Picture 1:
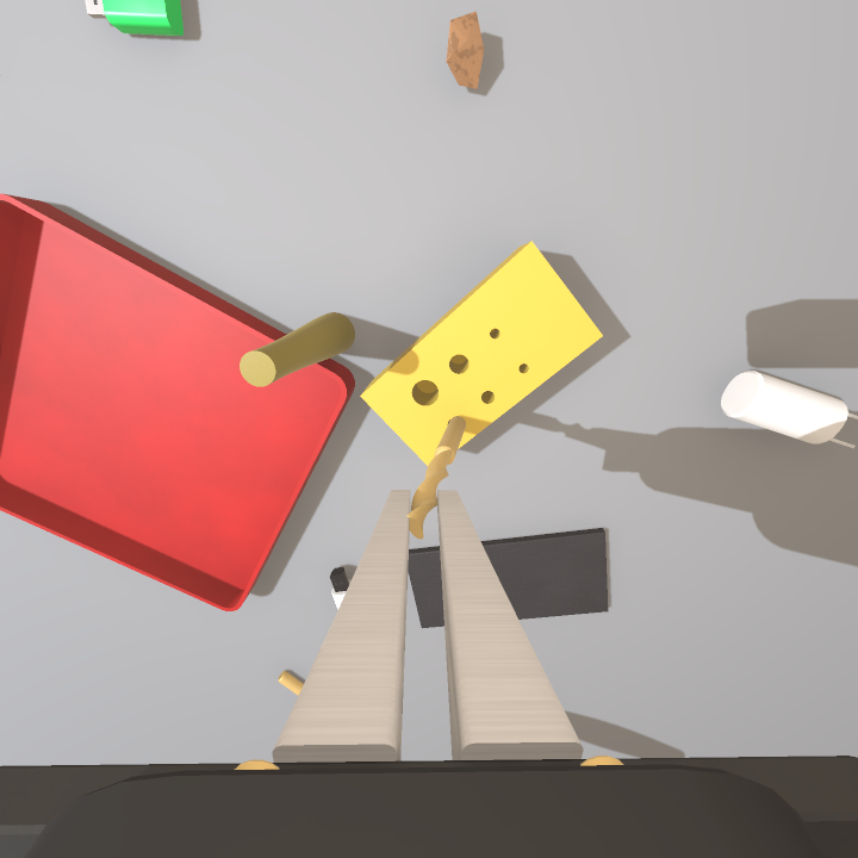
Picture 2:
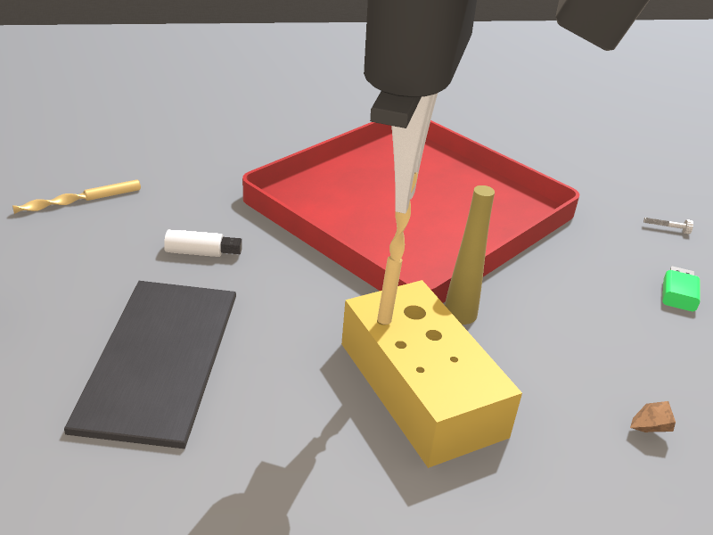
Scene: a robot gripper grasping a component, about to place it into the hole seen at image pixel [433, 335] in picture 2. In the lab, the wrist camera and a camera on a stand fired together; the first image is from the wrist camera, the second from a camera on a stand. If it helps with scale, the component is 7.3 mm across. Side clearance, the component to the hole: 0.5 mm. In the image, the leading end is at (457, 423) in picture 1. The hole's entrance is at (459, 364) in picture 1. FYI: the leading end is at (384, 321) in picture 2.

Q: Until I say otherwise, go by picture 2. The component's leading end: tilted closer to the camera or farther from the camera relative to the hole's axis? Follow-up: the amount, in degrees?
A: closer, 8 deg
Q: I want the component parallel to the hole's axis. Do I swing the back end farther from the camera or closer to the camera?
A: closer
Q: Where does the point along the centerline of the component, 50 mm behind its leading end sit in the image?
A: (399, 233)
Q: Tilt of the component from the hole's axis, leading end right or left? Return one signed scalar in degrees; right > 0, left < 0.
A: -2
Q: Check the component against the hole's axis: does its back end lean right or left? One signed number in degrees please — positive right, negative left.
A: 2
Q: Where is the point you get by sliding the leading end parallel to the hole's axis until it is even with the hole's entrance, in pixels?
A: (383, 323)
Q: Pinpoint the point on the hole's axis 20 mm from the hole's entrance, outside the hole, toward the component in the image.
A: (439, 304)
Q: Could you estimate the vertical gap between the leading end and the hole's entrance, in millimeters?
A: 1.6 mm
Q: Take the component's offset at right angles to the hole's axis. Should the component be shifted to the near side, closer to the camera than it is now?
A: Yes
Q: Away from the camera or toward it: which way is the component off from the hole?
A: away
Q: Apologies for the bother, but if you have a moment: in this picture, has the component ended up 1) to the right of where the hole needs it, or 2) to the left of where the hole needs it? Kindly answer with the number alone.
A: 2
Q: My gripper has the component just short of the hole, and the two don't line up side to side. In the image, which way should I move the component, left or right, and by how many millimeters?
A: Right, 25.6 mm
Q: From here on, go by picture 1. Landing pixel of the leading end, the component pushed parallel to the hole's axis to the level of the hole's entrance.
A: (457, 422)
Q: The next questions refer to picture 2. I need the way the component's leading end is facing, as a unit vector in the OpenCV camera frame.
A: [-0.13, 0.87, 0.48]
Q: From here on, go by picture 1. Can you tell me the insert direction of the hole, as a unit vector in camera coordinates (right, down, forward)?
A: [0.06, -0.34, 0.94]
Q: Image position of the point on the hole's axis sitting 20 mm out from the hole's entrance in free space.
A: (459, 375)
